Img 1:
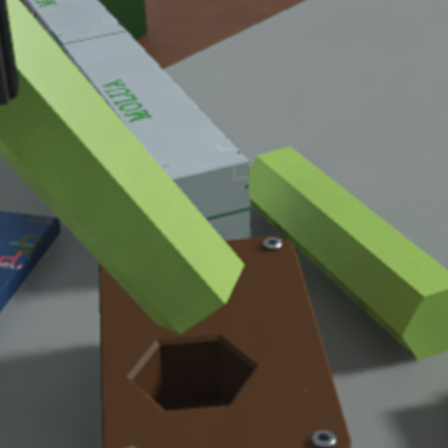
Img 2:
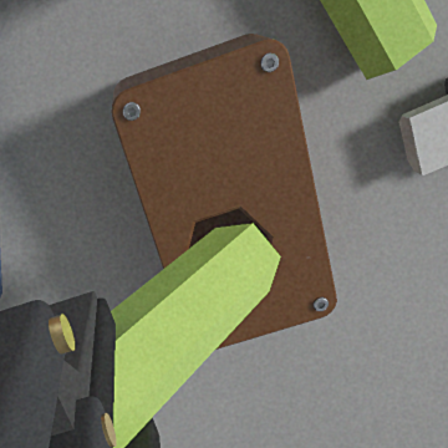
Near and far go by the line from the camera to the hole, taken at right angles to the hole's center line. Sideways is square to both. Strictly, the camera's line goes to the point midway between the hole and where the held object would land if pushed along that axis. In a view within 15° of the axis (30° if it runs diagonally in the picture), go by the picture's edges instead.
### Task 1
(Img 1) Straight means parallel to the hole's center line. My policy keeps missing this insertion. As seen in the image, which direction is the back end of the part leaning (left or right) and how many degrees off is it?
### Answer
Left, 34 degrees
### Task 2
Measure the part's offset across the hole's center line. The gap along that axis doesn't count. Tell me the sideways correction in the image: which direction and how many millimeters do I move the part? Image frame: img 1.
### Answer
Left, 2.4 mm
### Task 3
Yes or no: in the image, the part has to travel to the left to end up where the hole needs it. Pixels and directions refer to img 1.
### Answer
Yes
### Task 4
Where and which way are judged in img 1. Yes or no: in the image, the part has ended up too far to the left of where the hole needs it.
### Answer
No
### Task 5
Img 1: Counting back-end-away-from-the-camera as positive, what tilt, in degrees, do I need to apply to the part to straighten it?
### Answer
-4 degrees
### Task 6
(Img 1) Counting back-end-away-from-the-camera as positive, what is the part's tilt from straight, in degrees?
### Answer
4 degrees
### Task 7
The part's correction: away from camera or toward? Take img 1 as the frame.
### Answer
Toward the camera.
